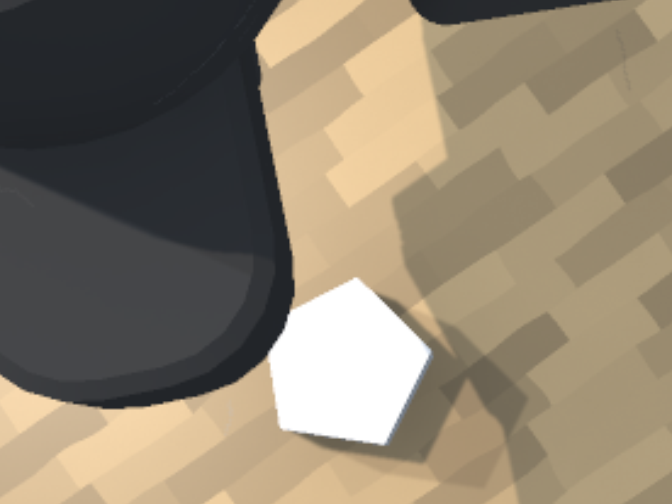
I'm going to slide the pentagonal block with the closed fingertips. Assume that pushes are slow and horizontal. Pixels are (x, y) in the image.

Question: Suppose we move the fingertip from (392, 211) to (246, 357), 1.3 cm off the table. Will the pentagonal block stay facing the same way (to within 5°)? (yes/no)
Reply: no
